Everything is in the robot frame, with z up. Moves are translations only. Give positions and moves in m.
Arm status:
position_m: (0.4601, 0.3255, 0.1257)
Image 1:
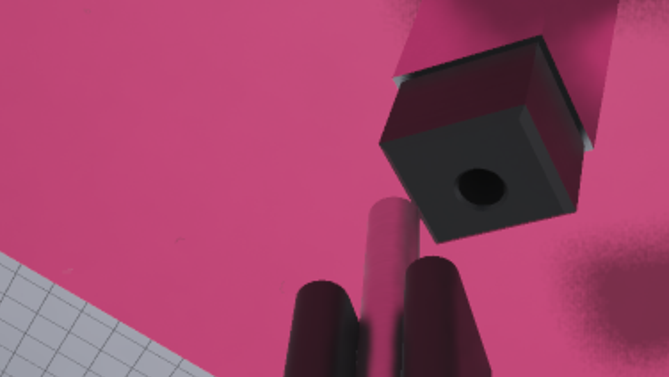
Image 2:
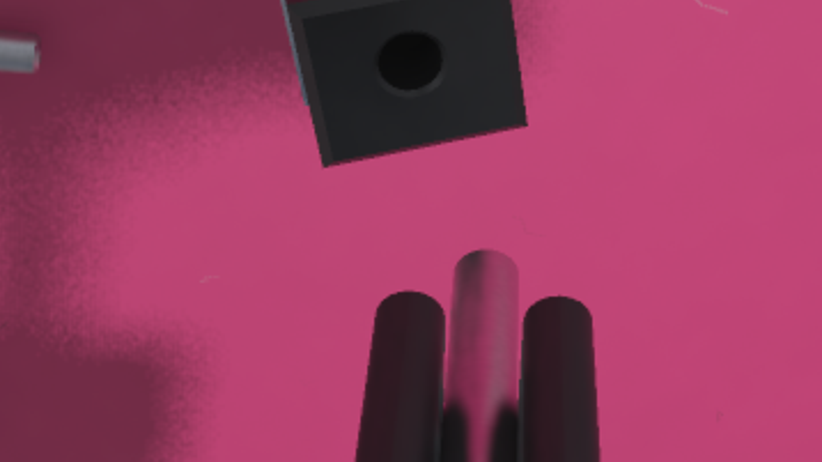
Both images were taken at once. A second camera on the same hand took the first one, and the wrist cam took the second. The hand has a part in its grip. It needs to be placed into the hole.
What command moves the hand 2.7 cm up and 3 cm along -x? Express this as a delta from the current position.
(-0.0300, 0.0000, 0.0270)
